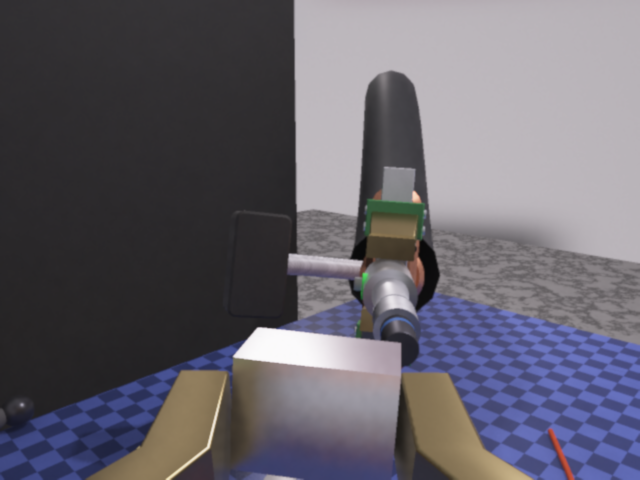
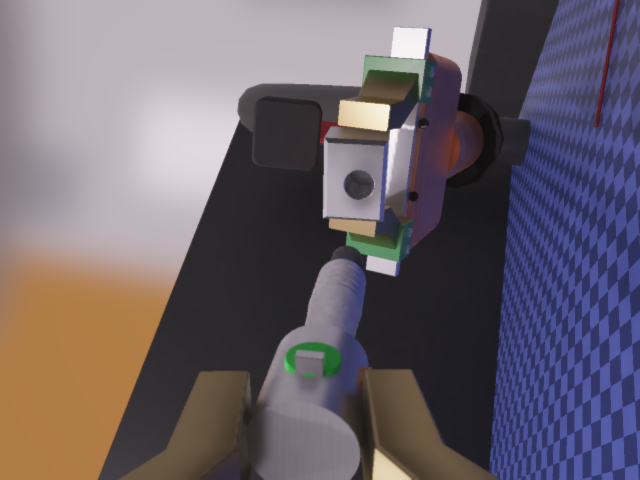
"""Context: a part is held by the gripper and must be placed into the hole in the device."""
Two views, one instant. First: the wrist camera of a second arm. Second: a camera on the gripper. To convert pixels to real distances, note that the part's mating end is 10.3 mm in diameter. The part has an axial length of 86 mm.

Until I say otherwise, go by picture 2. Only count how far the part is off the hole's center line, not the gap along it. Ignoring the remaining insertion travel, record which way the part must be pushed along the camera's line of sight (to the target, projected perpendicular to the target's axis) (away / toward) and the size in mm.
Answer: Toward, 15.6 mm
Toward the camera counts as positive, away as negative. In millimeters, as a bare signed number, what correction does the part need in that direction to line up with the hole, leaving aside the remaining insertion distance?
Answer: 15.6
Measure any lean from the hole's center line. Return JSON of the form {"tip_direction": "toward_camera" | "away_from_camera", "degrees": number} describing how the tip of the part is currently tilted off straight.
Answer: {"tip_direction": "away_from_camera", "degrees": 4}
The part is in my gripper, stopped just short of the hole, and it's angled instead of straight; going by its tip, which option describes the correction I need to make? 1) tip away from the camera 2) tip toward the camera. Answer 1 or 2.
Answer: 2
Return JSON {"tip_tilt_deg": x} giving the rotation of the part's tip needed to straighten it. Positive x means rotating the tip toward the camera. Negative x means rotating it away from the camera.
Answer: {"tip_tilt_deg": 4}
